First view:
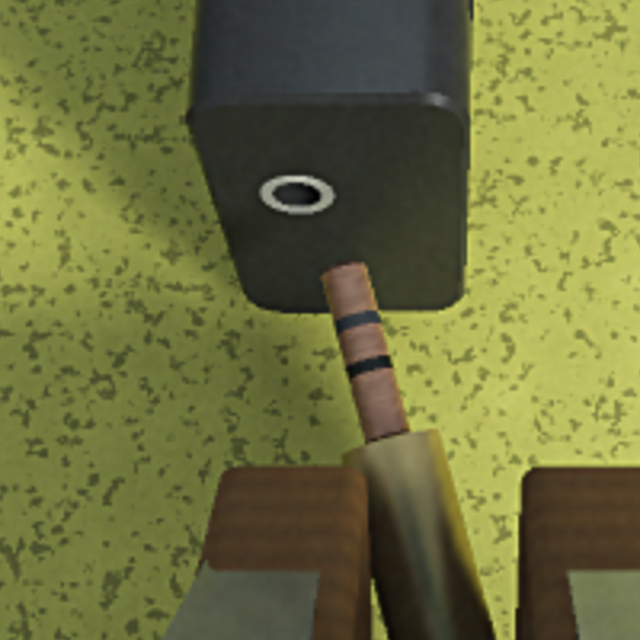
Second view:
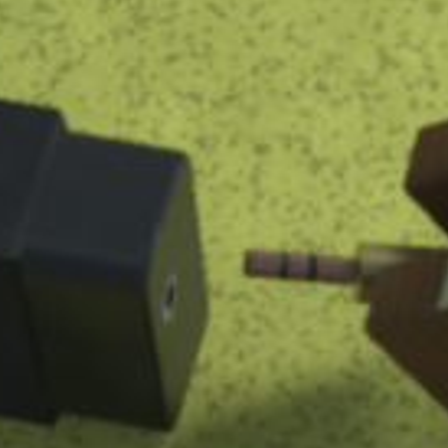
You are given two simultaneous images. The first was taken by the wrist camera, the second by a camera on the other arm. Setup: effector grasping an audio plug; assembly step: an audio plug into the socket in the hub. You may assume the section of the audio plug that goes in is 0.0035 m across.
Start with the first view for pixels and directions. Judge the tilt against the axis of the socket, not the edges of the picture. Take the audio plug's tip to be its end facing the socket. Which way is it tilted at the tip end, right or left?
left
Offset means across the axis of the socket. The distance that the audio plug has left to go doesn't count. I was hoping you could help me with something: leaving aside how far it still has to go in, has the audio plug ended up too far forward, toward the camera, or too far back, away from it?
forward
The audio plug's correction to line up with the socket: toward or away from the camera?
Away
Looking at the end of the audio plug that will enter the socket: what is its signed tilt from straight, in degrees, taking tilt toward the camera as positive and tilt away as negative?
11°
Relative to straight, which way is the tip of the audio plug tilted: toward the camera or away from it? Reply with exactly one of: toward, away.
toward
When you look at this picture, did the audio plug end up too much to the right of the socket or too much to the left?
right
